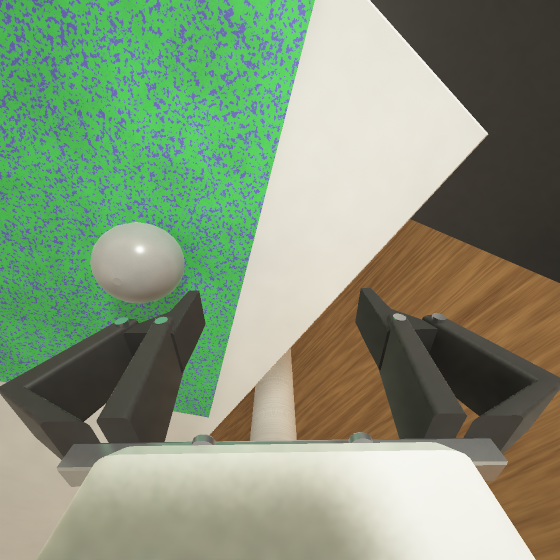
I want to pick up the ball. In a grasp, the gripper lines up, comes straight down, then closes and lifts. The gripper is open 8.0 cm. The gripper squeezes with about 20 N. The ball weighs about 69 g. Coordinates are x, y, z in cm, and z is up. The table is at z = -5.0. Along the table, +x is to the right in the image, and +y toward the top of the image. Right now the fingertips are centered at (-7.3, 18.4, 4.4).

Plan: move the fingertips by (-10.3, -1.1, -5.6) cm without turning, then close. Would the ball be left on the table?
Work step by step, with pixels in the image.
Open fingertips: (88, 279) and (195, 278)
Their height above the table: 3.8 cm
Way in: clear.
The fingers overlap it by 2.2 cm from their tips.
Width at the pads: 5.8 cm
Once gripped, the pads press on it about 10° from head-on.
Weight: about 69 g
Center of mass: (141, 263), 0.9 cm horizontally from the middle of where it's gripped
The pads can hold that.
Answer: No

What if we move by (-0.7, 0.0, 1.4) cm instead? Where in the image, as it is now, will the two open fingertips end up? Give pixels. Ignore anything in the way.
(178, 325) and (352, 322)

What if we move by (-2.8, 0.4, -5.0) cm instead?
(181, 264) and (296, 262)
